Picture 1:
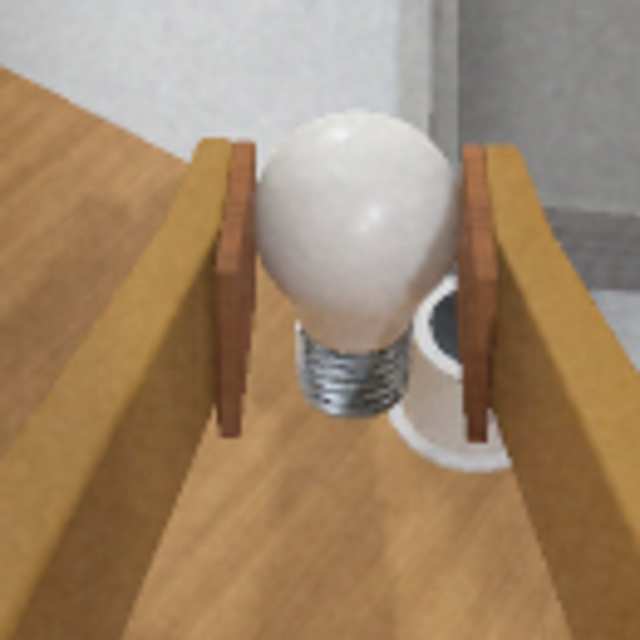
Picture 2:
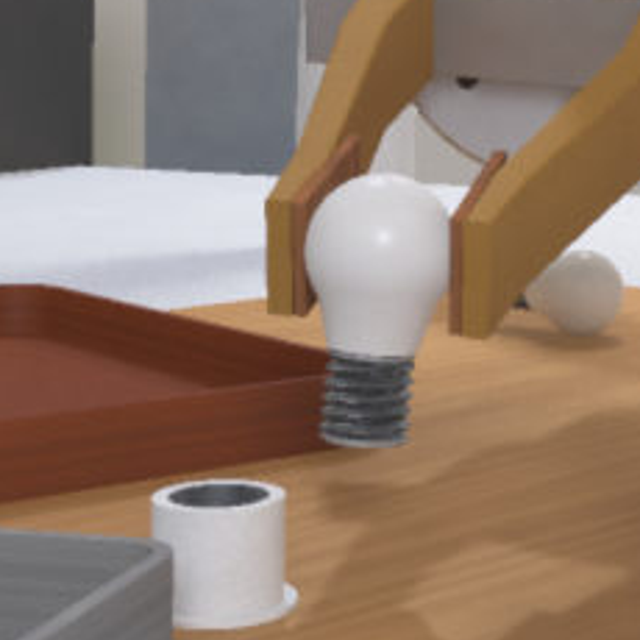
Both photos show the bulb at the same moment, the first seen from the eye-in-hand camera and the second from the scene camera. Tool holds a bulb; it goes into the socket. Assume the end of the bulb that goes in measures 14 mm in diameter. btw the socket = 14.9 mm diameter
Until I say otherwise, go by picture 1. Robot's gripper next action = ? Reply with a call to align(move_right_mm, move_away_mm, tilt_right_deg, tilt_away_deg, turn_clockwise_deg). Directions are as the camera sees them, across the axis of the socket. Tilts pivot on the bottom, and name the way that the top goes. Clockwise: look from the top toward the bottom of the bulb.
align(15.2, 17.4, 4, 3, 0)
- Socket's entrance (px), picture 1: [485, 327]
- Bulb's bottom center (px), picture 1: [354, 378]
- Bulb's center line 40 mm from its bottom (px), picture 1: [359, 147]
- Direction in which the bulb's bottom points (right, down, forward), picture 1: [-0.02, 0.68, 0.73]
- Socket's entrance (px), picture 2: [218, 495]
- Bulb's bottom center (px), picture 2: [363, 439]
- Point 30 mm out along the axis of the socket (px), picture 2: [221, 291]
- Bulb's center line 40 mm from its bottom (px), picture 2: [388, 178]
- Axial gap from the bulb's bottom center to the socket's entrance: 5.9 mm
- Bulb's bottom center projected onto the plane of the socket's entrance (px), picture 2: [363, 478]
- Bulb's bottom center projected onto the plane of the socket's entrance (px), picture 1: [349, 408]
